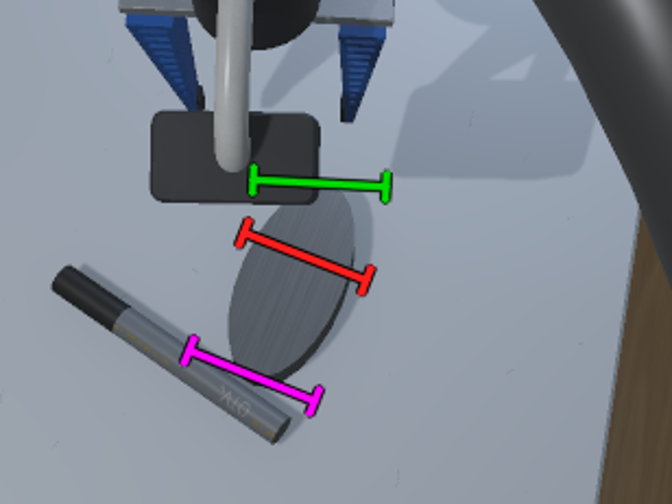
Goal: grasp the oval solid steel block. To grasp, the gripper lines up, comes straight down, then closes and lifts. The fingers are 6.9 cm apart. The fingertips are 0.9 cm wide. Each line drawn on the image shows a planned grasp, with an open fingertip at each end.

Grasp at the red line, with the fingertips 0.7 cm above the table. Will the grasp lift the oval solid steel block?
Yes
